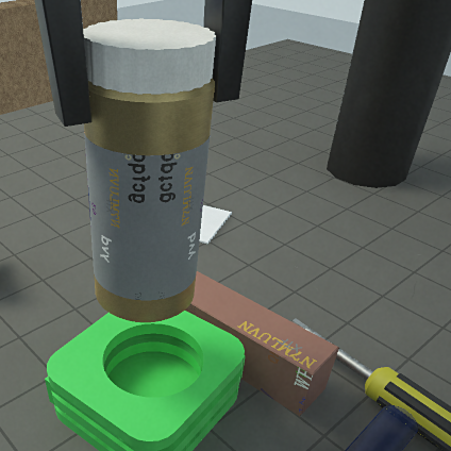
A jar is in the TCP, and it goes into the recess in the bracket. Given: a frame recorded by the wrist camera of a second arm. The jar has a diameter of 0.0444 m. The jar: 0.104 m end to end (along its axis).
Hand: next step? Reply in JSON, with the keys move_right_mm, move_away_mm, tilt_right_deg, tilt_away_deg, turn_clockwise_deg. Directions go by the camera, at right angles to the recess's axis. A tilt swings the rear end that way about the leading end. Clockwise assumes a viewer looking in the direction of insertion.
{"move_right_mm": 3.6, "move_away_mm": -3.6, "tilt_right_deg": -2, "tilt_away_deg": -1, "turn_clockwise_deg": 0}
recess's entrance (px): (153, 357)
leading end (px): (144, 293)
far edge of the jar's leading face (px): (144, 267)
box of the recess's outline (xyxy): [102, 323, 203, 397]
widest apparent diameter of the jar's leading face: 89 px
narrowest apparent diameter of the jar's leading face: 55 px
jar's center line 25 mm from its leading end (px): (145, 246)
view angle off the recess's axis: 44 degrees
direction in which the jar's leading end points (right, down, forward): [-0.02, 0.75, 0.66]
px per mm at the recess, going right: 2.0
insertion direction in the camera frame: [0.01, 0.75, 0.67]
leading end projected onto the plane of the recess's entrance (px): (145, 352)
